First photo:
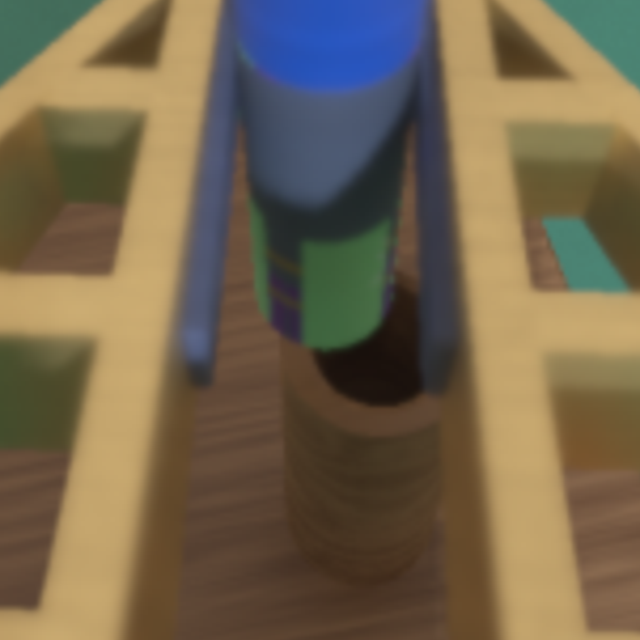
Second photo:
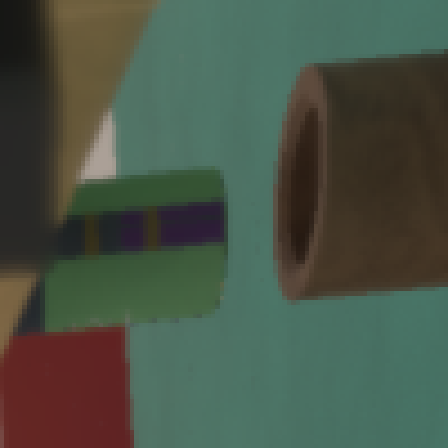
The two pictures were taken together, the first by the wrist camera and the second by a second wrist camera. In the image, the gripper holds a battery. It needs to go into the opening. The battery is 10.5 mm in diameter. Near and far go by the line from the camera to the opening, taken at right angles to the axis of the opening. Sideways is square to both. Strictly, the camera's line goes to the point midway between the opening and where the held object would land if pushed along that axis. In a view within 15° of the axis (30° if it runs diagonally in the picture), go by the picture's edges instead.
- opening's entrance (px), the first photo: (378, 336)
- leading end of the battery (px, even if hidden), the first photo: (323, 287)
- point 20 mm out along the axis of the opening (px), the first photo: (394, 200)
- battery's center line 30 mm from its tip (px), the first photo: (327, 18)
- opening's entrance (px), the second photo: (298, 188)
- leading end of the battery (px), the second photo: (215, 243)
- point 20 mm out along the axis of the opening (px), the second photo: (62, 212)
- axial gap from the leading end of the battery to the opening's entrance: 7 mm
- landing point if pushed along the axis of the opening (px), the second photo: (305, 234)
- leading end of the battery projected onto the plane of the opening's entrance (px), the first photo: (322, 332)
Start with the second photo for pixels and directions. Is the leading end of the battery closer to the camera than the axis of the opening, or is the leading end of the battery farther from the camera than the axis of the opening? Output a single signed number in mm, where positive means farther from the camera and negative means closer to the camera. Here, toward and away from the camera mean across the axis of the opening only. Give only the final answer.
-3
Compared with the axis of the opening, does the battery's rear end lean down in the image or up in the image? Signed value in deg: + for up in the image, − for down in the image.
-0.3
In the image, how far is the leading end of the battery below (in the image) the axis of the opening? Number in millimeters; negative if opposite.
3
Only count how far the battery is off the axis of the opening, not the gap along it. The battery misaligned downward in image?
Yes
